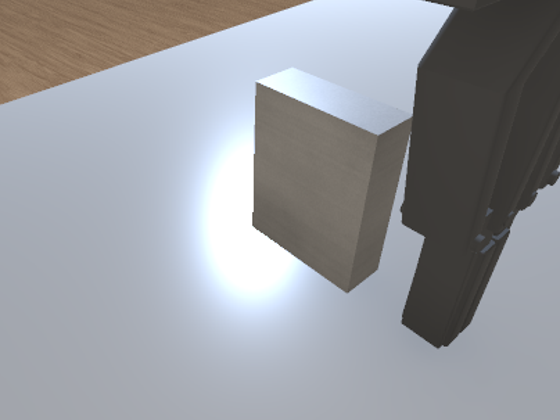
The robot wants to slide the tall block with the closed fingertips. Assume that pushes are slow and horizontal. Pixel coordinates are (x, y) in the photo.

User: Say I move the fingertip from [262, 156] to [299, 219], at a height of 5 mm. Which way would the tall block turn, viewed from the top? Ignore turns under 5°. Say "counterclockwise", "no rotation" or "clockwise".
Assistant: counterclockwise
